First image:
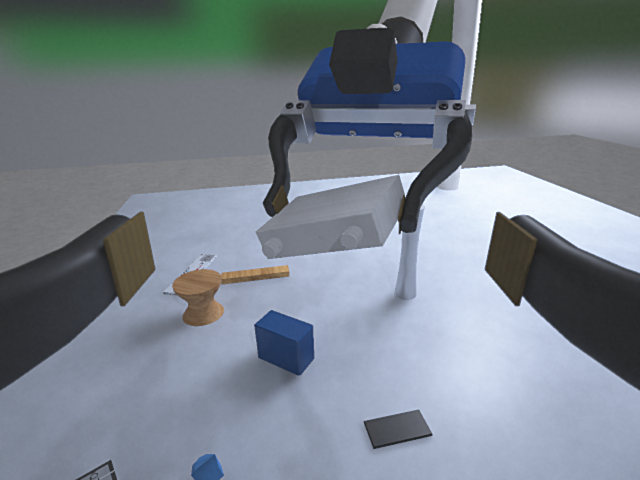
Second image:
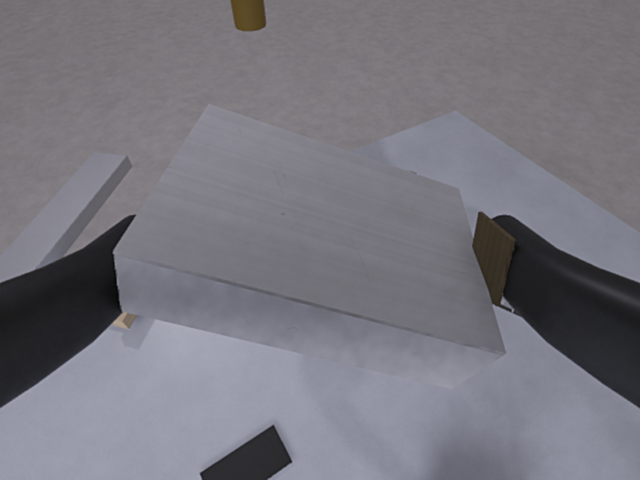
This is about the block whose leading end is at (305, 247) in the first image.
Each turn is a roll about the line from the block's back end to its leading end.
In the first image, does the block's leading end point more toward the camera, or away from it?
toward

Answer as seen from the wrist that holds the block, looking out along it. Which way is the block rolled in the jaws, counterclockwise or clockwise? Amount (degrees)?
18° clockwise

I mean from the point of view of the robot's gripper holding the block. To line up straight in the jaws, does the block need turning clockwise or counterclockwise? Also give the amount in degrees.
18° counterclockwise

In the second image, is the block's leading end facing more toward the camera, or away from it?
away
